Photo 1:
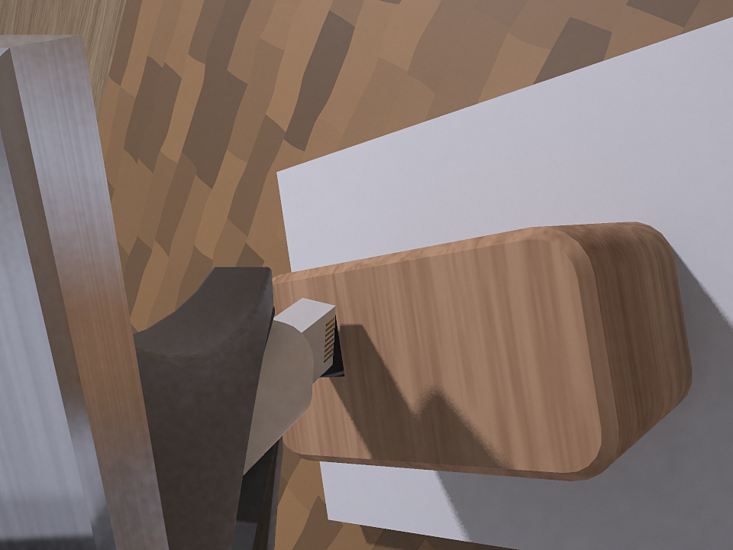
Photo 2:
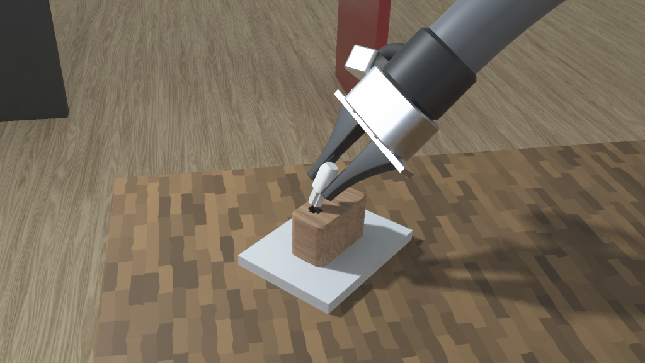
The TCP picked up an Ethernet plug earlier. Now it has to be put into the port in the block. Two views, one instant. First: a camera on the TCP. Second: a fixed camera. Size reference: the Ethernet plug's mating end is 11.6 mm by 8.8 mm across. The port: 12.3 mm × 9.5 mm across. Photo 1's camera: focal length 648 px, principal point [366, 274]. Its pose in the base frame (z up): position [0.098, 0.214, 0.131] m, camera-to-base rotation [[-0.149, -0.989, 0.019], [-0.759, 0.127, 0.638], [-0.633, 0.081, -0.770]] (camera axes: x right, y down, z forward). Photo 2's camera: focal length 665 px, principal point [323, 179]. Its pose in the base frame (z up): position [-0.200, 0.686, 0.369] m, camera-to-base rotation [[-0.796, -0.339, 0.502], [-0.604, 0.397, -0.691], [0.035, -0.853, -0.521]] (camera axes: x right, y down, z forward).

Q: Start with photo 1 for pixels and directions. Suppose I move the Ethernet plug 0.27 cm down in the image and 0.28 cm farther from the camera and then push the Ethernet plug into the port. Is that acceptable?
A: No. Swing the Ethernet plug's back end 16 degrees up in the image and 12 degrees farther from the camera, pivoting on its tip. Turn it 22 degrees counterclockwise, as seen from its back end. Then make that move, and slide it straight in.

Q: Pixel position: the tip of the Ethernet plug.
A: [318, 330]

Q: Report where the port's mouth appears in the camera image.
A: [325, 344]

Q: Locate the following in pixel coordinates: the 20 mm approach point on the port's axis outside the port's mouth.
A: [242, 364]

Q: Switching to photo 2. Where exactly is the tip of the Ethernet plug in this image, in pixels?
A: [314, 203]

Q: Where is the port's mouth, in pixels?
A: [315, 209]

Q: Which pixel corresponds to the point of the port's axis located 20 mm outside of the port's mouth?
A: [316, 190]

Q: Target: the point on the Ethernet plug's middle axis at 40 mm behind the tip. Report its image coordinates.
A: [331, 166]

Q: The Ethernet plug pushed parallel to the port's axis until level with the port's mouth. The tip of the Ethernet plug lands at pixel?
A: [314, 207]

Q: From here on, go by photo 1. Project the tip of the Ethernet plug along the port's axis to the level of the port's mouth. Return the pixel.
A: [333, 327]

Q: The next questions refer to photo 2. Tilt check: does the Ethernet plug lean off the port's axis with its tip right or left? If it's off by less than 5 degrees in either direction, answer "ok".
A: left

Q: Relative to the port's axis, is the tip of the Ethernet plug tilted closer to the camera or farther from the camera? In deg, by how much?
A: closer, 1 degree

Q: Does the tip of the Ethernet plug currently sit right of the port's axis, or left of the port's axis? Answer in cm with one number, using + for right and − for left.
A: -0.09
